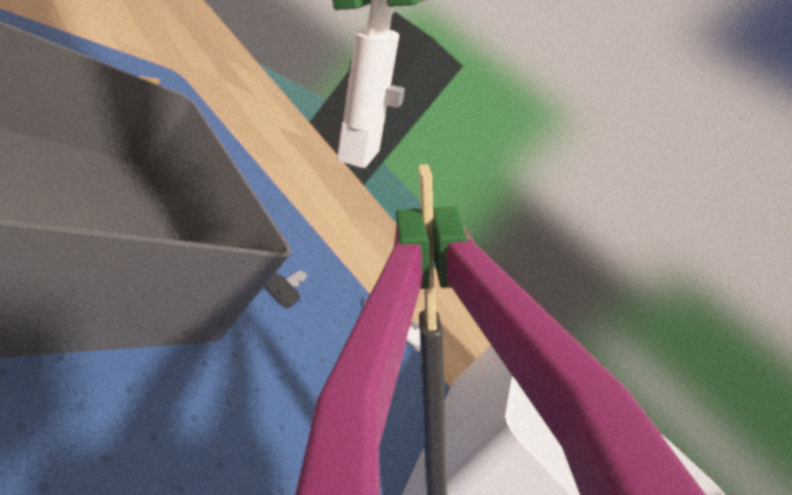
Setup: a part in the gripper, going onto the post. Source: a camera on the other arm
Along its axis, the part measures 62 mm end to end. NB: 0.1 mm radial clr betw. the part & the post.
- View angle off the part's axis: 65°
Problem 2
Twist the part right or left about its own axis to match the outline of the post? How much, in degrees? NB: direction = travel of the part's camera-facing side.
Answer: Right, 18°
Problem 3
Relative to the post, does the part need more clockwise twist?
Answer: No.
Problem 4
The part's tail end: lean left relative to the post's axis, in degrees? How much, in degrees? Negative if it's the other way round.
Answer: -12
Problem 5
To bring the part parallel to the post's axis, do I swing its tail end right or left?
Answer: Left
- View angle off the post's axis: 69°
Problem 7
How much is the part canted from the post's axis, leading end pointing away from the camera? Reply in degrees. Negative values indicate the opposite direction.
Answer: 5
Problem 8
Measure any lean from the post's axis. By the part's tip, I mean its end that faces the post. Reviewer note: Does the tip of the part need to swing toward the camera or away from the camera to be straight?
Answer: The tip needs to swing 5° toward the camera.
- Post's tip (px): (425, 170)
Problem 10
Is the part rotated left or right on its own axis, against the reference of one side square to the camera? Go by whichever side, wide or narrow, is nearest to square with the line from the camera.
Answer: Left
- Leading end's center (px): (358, 155)
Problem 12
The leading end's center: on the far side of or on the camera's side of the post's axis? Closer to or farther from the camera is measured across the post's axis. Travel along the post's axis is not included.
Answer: Far side
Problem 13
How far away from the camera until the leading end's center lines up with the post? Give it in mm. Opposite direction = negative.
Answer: -7.3
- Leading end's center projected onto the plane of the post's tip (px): (359, 164)
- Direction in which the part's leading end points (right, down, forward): [-0.12, 0.91, 0.40]
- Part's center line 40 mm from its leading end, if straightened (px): (348, 24)
